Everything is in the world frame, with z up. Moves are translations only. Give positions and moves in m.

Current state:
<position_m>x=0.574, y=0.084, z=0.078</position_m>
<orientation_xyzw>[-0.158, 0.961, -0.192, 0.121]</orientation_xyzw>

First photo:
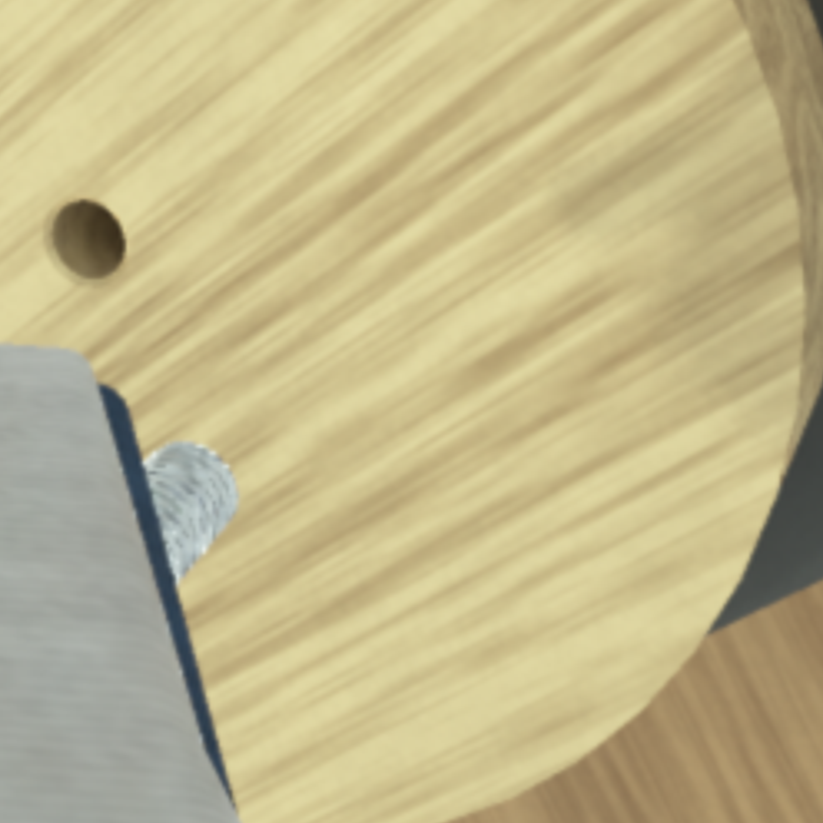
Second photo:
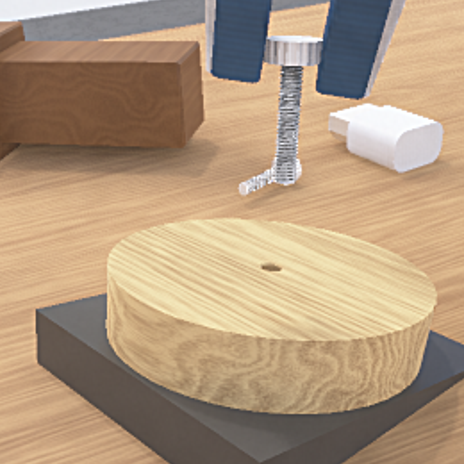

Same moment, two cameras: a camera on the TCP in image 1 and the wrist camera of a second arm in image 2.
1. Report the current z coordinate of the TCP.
0.078 m
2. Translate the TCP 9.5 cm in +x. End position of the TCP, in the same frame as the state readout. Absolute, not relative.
x=0.669, y=0.084, z=0.078
